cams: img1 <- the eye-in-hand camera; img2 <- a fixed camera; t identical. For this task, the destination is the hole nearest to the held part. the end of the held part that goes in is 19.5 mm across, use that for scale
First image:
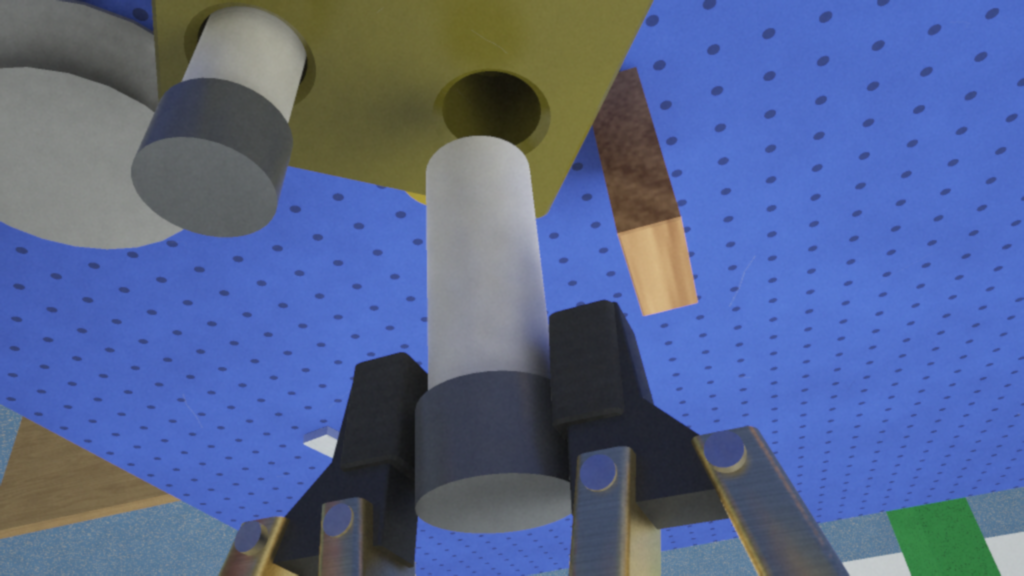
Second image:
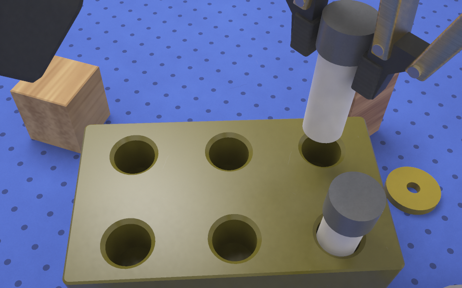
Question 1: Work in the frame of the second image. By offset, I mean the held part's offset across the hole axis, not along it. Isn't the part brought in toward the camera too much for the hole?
Yes
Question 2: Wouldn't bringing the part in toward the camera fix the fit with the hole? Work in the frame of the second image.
No
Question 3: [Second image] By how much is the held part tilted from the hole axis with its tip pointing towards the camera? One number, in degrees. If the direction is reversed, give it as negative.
5
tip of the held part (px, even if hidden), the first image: (477, 170)
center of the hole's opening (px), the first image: (491, 118)
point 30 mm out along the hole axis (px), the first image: (489, 222)
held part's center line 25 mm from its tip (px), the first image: (484, 276)
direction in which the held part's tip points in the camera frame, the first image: [-0.07, -0.81, 0.58]
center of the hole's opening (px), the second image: (322, 148)
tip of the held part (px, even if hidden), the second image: (322, 129)
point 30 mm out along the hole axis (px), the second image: (333, 112)
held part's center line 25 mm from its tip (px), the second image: (332, 92)
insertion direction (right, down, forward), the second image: [-0.02, 0.58, 0.81]
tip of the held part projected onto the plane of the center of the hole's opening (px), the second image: (314, 154)
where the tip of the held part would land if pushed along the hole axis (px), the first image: (480, 98)
